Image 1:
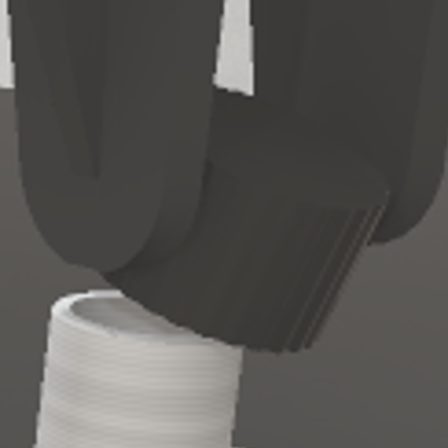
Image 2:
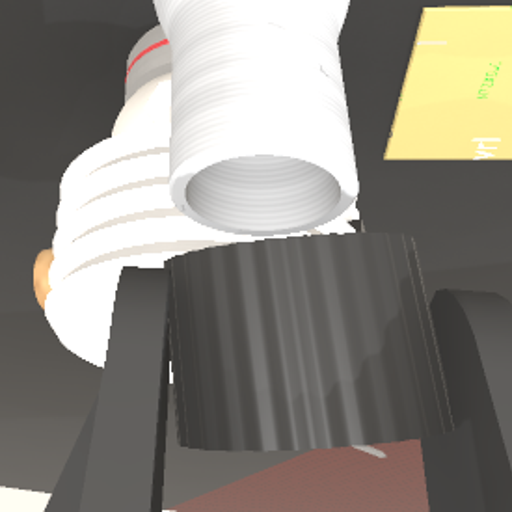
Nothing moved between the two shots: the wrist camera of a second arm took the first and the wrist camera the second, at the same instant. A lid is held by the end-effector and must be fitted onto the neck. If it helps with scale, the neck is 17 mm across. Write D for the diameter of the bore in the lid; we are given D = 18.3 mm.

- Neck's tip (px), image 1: (148, 315)
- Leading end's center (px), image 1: (199, 284)
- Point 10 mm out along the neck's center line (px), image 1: (162, 207)
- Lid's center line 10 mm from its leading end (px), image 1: (246, 187)
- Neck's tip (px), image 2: (262, 195)
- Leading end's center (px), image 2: (285, 253)
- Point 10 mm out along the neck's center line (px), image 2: (268, 305)
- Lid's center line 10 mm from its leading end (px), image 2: (304, 375)
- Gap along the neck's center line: 3.7 mm
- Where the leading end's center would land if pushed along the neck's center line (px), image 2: (283, 215)
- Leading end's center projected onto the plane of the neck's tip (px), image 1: (194, 324)
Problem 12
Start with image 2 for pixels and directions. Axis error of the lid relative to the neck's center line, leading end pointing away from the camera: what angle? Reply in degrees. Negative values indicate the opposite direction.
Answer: -18
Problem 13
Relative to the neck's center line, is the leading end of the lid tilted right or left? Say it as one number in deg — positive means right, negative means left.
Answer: -4
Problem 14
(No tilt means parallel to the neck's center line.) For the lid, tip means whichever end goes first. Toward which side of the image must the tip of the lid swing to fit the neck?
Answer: Right
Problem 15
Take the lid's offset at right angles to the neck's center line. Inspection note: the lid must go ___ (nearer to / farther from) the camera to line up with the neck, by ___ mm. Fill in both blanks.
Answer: Nearer to, 3.9 mm
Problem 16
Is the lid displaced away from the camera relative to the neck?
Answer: Yes
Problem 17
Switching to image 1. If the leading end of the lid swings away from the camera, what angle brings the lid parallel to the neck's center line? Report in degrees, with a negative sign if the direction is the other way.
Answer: -9
